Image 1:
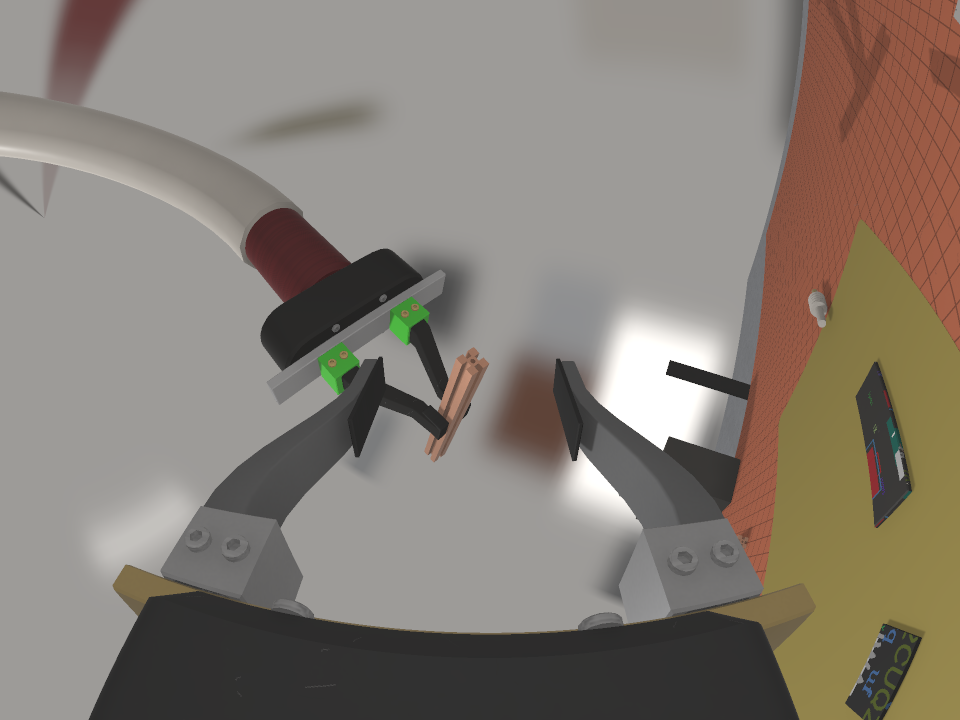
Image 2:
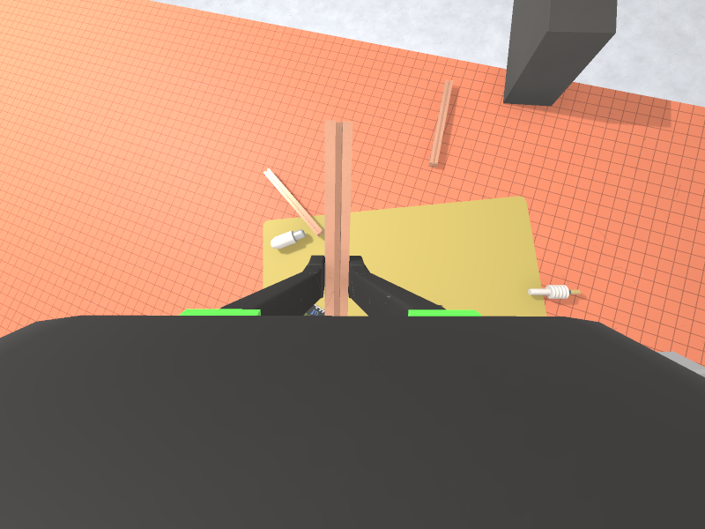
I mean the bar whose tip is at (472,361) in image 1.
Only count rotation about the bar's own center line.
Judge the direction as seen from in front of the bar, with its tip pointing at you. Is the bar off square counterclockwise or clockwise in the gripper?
Clockwise

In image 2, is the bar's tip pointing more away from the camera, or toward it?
Away
